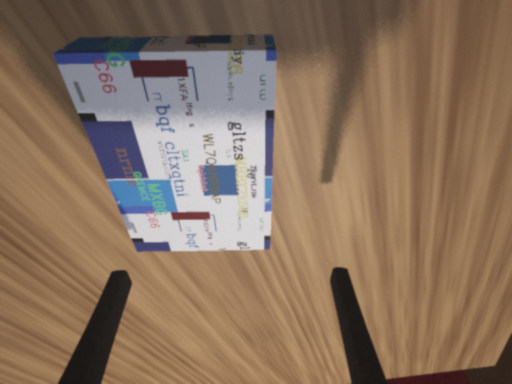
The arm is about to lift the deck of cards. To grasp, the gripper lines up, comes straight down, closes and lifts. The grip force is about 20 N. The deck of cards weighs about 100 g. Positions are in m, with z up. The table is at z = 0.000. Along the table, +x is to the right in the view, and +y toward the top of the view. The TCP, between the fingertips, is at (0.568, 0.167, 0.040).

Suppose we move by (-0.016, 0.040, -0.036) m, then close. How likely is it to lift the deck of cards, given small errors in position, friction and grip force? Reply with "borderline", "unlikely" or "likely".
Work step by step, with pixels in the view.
Open fingertips: (93, 154) and (294, 153)
Their height above the table: 0.004 m
Way in: clear.
The fingers overlap it by 0.015 m from their tips.
Width at the pads: 0.067 m
Once gripped, the pads press on it head-on.
Weight: about 100 g
Center of mass: (192, 162), 0.001 m horizontally from the middle of where it's gripped
The pads can hold that.
Answer: likely
